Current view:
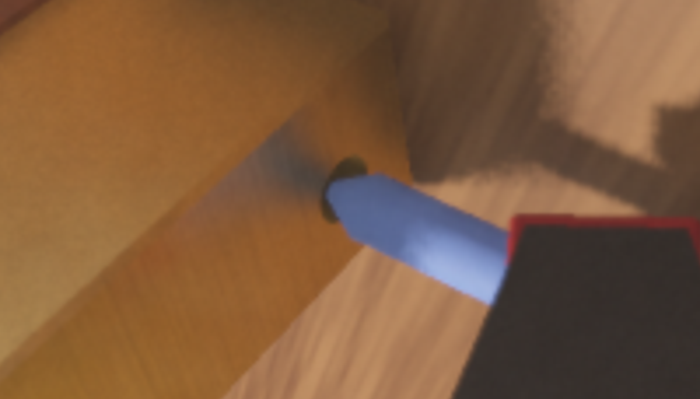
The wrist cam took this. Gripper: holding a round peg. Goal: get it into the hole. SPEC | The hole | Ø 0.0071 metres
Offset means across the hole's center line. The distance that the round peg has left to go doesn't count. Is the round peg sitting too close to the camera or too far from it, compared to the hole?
Too close

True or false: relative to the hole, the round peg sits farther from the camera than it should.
False

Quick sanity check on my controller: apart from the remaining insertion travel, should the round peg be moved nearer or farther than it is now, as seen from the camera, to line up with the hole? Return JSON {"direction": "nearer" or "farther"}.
{"direction": "farther"}
